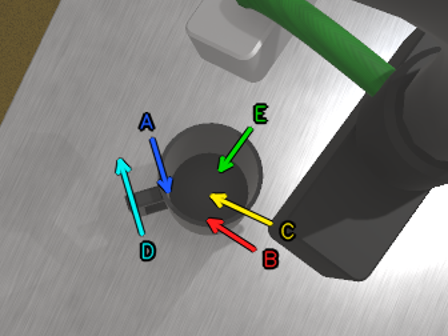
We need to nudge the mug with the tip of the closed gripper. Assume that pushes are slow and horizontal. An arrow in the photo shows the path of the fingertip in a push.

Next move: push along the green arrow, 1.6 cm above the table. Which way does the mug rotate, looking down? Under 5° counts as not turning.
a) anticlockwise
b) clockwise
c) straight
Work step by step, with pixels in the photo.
The push goes from [250, 129] to [220, 169].
In the photo, it goes mostly down.
The center of mass is at [202, 187].
The push's line passes through the center of mass.
Pushing down, through the center of mass, slides it with almost no turn.
Answer: c
